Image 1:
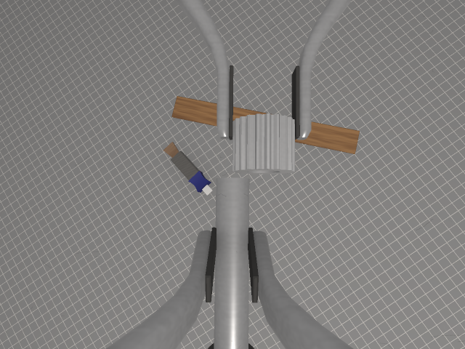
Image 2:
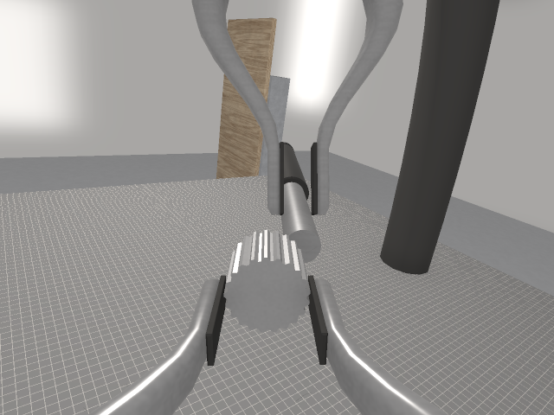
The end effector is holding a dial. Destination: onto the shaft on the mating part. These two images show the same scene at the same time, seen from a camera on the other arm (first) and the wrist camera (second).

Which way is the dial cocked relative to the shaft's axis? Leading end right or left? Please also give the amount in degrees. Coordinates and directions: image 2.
0.0°

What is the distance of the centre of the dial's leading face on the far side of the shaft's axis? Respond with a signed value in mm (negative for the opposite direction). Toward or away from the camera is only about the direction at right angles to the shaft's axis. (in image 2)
+2

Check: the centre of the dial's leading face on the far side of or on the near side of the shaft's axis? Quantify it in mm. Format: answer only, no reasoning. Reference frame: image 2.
far side, 2 mm
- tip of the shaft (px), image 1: (232, 178)
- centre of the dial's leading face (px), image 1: (263, 171)
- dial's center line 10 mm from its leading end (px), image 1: (263, 135)
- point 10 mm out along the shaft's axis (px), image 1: (233, 141)
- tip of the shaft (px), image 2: (302, 246)
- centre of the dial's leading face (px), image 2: (267, 263)
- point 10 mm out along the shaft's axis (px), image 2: (307, 267)
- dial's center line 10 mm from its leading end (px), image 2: (267, 286)
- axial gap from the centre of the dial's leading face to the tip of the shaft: 2 mm
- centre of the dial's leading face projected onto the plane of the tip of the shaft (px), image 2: (267, 259)
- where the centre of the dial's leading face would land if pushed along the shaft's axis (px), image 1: (263, 179)
